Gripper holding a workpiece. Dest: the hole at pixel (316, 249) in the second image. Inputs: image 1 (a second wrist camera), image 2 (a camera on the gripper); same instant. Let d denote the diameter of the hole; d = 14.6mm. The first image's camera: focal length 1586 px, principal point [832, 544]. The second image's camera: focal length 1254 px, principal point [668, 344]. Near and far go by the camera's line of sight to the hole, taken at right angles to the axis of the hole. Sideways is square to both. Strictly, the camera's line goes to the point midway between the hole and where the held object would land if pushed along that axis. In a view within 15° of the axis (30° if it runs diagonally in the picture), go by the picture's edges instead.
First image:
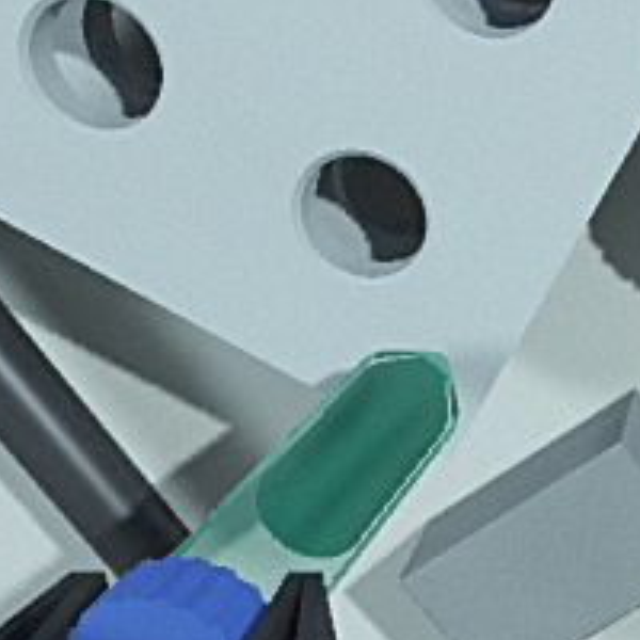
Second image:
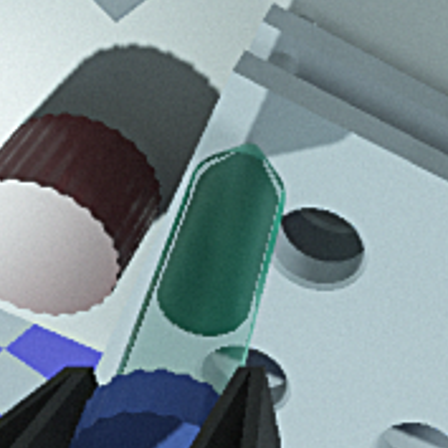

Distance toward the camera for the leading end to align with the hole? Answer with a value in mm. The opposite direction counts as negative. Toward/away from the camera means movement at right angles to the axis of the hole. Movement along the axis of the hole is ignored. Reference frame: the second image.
-12
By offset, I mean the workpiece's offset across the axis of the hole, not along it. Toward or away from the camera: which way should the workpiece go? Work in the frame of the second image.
Away from the camera
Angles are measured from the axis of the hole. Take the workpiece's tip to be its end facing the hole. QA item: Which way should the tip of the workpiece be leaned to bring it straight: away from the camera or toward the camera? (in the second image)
The tip should be leaned 4° toward the camera.
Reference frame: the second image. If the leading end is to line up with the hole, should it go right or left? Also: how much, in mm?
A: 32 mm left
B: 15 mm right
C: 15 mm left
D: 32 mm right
B
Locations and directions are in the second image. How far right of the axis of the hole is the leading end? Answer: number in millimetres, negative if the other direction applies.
-15
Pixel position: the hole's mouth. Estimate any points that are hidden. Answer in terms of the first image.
[362, 219]
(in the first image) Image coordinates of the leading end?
[436, 364]
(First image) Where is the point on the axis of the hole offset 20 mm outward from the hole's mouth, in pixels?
[311, 273]
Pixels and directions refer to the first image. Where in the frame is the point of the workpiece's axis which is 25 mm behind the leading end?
[360, 452]
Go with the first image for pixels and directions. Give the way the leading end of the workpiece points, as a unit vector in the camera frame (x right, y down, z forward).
[0.11, -0.48, 0.87]
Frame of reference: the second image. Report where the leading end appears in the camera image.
[250, 152]
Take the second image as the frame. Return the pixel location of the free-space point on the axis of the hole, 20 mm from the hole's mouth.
[286, 326]
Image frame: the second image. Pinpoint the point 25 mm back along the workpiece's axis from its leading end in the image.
[222, 242]
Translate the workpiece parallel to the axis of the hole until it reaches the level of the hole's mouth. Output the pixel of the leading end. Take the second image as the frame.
[251, 151]
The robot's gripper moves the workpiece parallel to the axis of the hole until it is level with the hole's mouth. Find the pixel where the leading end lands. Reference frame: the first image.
[437, 363]
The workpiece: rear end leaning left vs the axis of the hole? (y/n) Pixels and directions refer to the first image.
Yes
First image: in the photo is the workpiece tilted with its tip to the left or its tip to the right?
right
